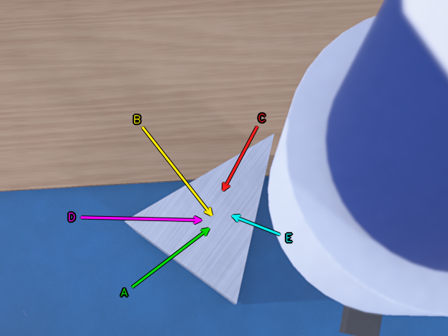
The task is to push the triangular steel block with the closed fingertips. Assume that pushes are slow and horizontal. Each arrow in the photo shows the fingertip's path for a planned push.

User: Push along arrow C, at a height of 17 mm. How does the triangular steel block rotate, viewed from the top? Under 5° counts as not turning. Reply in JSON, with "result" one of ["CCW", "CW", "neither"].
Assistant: {"result": "CW"}
